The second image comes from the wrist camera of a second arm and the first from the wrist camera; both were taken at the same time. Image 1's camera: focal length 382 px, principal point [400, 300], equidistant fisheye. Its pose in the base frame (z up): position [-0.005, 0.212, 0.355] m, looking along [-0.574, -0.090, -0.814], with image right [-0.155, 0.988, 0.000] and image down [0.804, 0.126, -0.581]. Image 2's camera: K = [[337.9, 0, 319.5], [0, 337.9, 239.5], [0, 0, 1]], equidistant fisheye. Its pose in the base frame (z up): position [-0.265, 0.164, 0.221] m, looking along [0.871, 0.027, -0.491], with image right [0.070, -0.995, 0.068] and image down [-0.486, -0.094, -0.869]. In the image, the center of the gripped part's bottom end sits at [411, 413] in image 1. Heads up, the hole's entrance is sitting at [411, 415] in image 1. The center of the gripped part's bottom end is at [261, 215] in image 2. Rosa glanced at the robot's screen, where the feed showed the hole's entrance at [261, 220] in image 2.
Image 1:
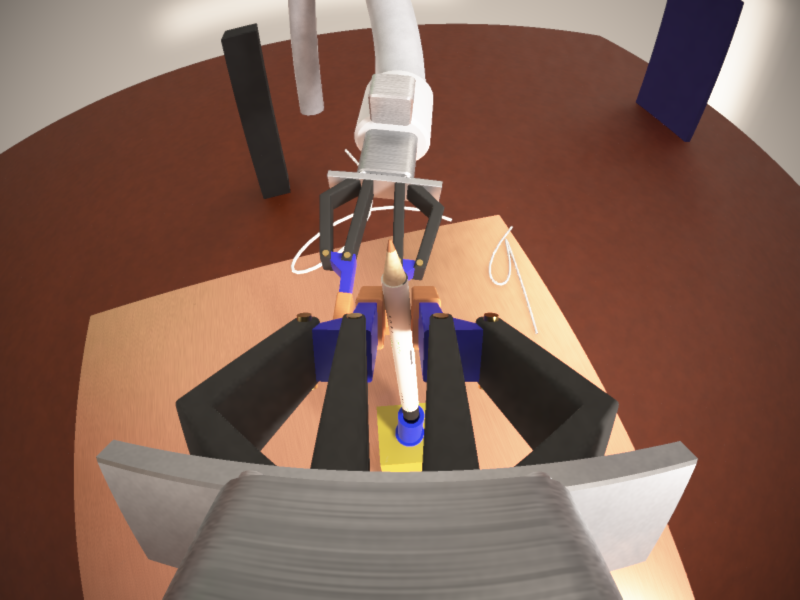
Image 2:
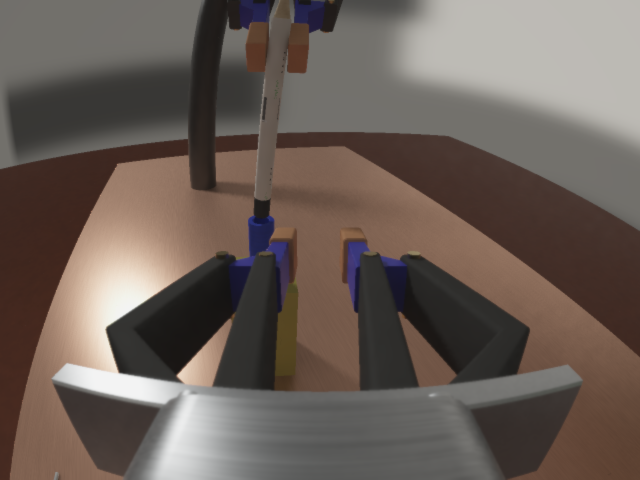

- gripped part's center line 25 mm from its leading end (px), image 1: [408, 394]
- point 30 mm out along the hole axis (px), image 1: [412, 398]
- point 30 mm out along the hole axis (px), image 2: [260, 174]
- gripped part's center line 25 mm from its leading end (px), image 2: [264, 179]
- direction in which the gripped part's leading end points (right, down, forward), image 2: [-0.15, 0.80, 0.57]
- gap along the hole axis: 3.4 mm
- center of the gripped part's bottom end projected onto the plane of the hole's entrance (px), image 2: [261, 220]
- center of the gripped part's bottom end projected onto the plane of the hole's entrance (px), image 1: [410, 415]

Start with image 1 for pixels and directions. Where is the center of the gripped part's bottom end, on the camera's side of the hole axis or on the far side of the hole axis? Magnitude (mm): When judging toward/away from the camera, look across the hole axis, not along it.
0.1 mm to the far side

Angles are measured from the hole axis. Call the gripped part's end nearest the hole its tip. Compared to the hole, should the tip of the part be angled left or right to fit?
Left.

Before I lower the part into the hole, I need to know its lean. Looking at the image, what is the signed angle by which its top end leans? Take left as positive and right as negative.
5°

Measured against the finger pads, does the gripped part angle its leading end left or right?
right

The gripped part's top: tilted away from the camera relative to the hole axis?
yes
